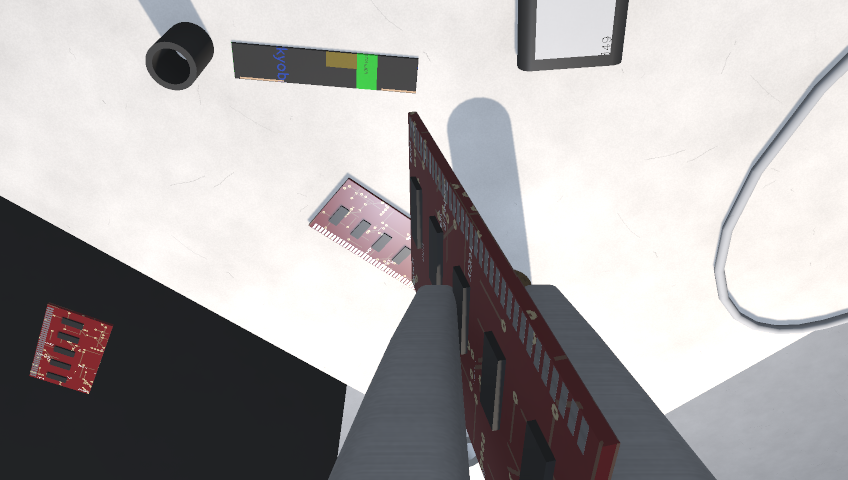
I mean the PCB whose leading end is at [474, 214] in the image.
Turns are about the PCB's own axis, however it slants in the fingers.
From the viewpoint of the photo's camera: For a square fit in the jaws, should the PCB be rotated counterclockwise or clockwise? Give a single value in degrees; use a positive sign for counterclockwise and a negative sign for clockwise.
-14

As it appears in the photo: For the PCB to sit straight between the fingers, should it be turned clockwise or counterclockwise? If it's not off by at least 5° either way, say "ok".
Clockwise
